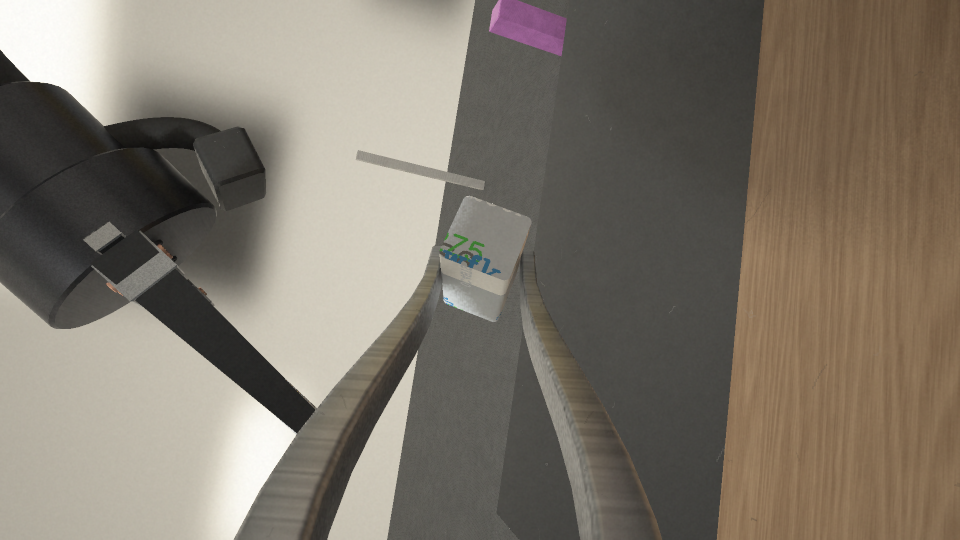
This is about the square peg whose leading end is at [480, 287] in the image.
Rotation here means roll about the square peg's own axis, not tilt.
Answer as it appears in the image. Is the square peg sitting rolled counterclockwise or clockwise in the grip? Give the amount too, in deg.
Clockwise, 17.8°

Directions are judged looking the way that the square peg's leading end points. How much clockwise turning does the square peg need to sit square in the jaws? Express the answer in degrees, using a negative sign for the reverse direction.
-17.8

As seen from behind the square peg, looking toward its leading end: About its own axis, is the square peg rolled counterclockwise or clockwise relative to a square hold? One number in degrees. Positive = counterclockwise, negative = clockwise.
-17.8

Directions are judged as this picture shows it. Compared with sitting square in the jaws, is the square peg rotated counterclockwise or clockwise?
Clockwise
